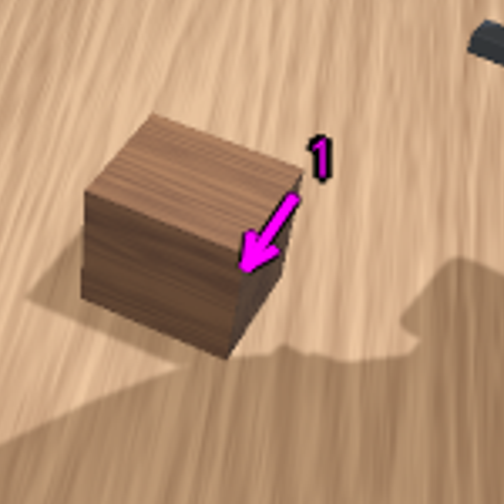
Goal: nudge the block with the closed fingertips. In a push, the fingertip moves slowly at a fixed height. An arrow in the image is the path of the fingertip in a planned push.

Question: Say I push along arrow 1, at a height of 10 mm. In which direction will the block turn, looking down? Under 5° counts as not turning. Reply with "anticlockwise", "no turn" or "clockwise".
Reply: clockwise
